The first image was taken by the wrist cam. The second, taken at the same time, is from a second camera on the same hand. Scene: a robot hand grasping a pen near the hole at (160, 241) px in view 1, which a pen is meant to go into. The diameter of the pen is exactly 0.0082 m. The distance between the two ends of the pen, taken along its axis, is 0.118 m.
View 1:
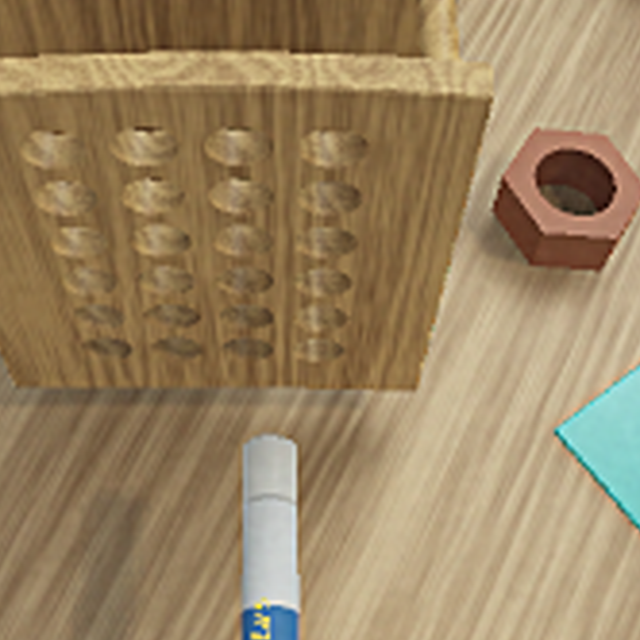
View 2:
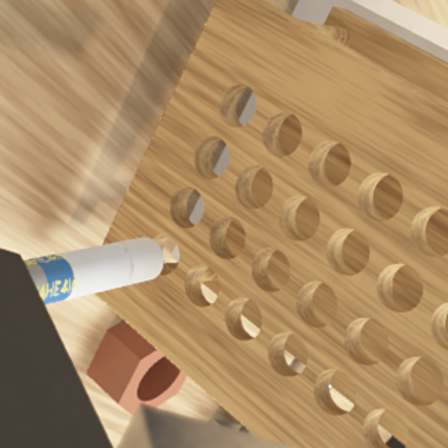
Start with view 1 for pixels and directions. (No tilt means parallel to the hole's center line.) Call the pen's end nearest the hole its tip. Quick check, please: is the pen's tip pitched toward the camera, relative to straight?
No
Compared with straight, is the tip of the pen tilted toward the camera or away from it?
The tip is tilted 7° away from the camera.
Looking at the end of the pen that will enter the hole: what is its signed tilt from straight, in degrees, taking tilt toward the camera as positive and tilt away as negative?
-7°
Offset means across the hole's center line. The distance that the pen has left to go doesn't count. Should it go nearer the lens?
Yes
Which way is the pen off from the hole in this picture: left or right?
right
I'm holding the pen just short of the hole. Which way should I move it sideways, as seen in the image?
Left.
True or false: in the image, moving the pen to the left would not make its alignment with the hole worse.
True
